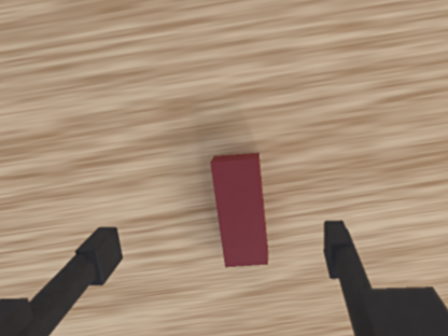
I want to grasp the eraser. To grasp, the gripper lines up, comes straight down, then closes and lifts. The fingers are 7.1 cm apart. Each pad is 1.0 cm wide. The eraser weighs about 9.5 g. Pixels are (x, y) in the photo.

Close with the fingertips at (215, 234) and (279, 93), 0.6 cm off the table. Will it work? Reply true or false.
false
